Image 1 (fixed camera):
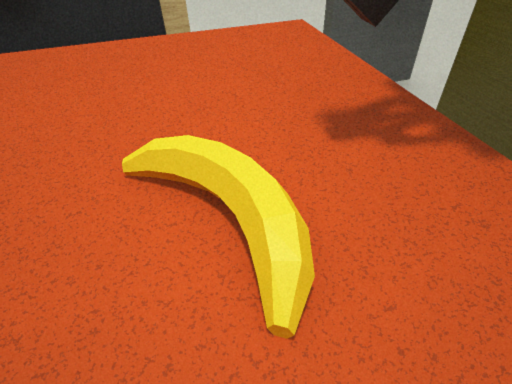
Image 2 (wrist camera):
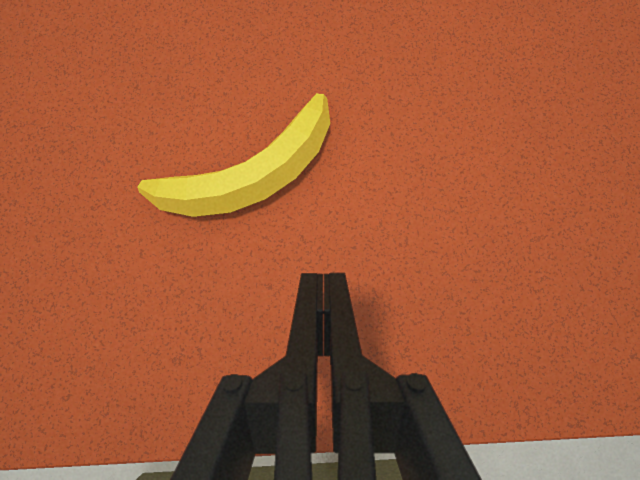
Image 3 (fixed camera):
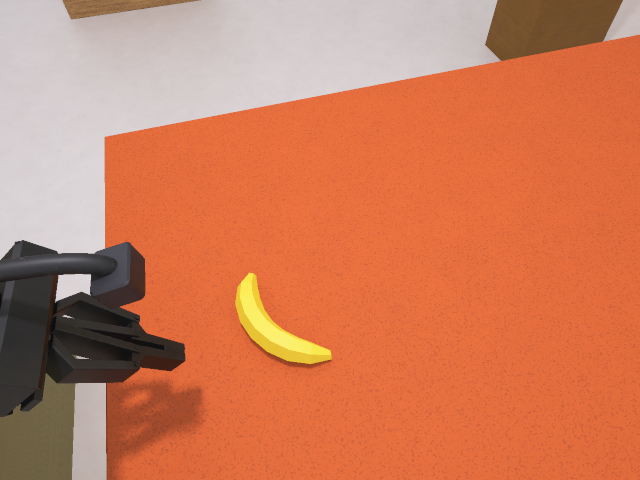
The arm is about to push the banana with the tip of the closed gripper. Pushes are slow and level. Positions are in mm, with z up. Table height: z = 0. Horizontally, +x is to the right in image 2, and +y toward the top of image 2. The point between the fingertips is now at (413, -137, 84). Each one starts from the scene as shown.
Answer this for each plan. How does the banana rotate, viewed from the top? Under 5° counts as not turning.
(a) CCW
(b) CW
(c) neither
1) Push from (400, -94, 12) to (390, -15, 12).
a
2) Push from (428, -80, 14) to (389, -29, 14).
a
